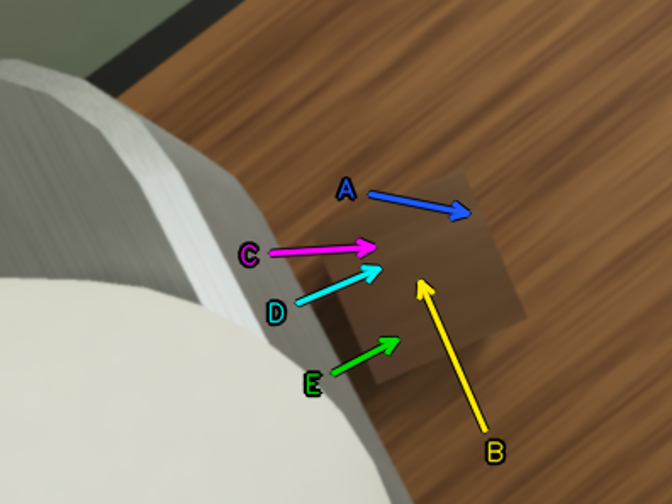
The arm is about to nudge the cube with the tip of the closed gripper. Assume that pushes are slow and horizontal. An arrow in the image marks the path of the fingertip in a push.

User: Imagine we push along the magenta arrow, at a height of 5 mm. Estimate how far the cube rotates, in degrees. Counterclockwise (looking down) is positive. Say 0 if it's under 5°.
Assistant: -16
